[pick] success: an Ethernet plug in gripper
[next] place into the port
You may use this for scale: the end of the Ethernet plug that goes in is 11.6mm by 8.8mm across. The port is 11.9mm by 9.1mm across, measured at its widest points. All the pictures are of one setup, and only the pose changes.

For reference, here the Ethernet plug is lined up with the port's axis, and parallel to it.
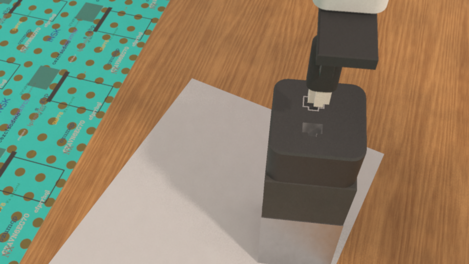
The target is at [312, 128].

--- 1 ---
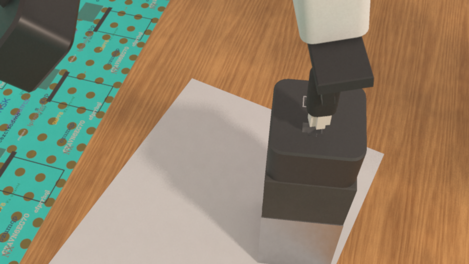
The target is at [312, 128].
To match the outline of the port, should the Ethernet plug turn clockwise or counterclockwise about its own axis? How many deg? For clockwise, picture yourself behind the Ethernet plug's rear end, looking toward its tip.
clockwise, 12.4°
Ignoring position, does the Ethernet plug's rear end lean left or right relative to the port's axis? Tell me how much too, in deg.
left, 1.4°

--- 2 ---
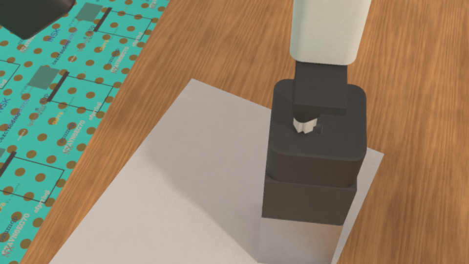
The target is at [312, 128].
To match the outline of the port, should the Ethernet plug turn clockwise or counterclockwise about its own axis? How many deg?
clockwise, 29.6°
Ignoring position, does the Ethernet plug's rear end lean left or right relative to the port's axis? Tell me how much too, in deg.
left, 1.5°

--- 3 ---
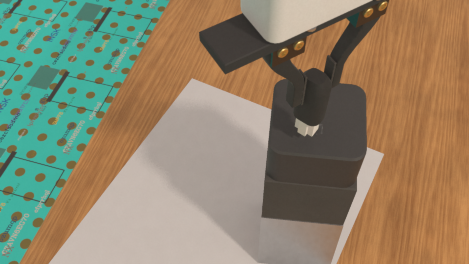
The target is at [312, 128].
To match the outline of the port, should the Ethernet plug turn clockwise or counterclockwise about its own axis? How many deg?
counterclockwise, 30.0°

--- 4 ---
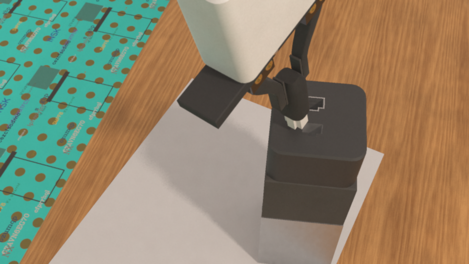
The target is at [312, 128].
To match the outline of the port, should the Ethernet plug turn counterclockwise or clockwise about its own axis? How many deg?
counterclockwise, 30.3°
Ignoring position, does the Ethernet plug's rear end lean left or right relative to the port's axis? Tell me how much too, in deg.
left, 8.7°

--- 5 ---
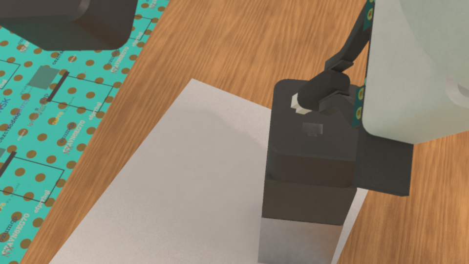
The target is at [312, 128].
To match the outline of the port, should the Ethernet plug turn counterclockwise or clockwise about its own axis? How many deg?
0.0°
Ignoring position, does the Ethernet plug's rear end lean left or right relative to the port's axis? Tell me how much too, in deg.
right, 19.7°

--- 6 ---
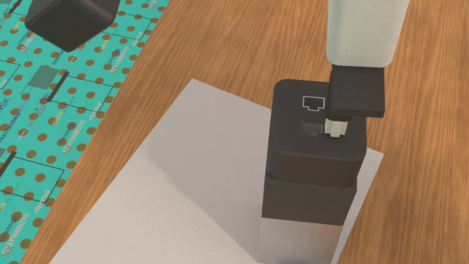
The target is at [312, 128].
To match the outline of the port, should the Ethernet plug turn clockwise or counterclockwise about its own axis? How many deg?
0.0°

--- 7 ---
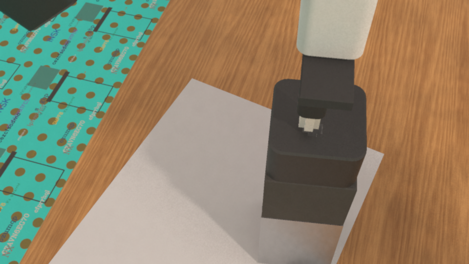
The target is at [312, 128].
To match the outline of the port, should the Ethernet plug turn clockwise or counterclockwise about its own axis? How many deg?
counterclockwise, 1.1°
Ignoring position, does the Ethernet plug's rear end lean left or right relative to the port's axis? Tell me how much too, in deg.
0.0°
